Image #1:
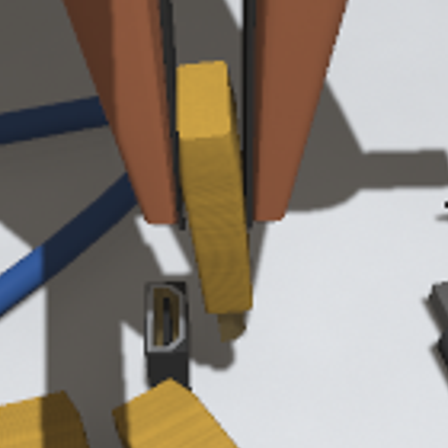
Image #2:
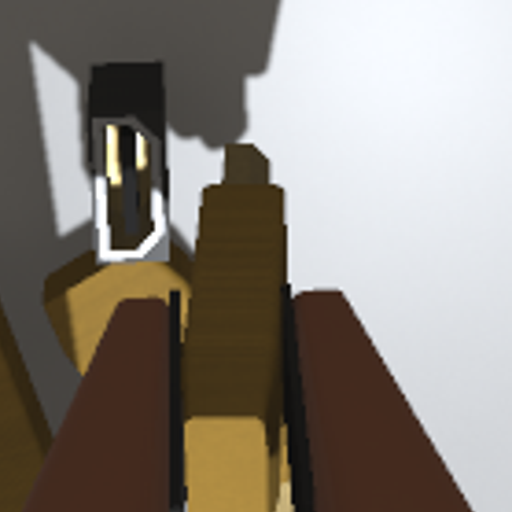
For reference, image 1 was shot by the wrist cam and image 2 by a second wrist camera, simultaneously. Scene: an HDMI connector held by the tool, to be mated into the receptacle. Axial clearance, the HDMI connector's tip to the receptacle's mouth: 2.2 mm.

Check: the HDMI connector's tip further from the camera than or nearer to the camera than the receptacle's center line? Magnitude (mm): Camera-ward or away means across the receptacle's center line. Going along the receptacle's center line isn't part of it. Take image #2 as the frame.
0.6 mm further

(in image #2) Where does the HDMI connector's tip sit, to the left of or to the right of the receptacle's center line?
Right

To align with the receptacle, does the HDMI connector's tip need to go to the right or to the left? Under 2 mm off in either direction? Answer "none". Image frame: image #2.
Left

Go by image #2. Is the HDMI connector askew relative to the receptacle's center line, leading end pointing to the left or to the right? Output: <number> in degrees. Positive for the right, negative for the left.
+5

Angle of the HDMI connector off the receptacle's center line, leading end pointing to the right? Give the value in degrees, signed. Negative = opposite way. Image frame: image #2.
+5

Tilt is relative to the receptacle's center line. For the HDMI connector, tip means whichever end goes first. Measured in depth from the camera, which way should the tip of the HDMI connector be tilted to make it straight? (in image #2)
Away from the camera

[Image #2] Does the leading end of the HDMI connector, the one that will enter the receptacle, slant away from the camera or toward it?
toward
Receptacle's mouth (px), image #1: [165, 316]
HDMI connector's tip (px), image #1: [232, 309]
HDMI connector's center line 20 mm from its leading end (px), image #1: [221, 228]
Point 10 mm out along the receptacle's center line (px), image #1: [160, 275]
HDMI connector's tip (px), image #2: [249, 200]
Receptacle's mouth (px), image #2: [128, 188]
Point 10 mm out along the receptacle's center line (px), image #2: [126, 233]
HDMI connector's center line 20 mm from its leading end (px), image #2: [240, 316]
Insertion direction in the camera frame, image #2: [-0.07, -0.38, 0.92]
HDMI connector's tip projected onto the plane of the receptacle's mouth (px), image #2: [249, 191]
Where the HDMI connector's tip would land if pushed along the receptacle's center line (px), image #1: [232, 318]
